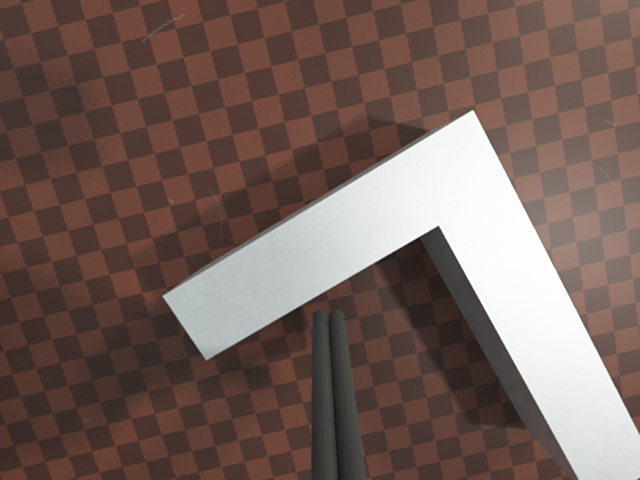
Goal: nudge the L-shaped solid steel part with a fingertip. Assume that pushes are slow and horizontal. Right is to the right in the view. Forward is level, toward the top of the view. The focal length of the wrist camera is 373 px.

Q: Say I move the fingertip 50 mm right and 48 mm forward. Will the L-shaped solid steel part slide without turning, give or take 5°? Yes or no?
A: No

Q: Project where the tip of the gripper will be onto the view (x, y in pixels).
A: (505, 178)

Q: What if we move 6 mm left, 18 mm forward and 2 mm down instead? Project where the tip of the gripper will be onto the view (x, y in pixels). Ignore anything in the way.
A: (305, 281)

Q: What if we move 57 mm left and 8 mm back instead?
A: (136, 367)

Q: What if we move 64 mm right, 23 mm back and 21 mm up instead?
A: (583, 460)

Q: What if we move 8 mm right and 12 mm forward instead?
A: (355, 302)
